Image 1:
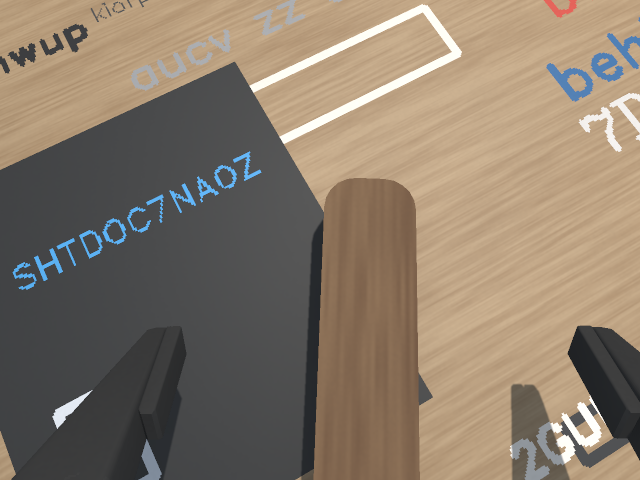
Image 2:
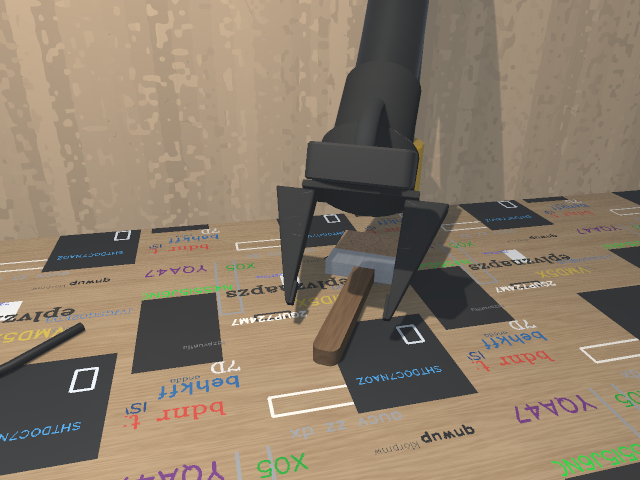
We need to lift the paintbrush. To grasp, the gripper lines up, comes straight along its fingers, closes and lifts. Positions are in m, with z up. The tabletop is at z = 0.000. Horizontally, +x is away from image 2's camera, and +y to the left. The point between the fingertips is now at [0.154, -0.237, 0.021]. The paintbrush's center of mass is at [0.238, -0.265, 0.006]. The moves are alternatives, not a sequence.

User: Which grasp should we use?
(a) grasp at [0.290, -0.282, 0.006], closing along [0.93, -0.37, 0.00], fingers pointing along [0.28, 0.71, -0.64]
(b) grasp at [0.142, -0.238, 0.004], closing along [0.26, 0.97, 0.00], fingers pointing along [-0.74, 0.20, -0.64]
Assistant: (b)

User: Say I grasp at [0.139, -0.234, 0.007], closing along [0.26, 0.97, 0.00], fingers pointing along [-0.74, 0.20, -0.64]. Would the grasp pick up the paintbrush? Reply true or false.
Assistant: true

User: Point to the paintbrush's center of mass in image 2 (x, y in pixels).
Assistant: [365, 271]

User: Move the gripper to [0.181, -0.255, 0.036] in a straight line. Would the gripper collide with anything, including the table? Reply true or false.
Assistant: false

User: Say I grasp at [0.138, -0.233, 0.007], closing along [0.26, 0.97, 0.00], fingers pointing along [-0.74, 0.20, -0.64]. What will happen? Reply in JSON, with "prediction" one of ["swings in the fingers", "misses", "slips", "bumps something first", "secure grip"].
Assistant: {"prediction": "secure grip"}

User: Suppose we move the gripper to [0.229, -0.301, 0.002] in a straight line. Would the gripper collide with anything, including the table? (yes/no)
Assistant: yes

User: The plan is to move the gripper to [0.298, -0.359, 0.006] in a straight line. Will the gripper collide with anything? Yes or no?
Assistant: Yes
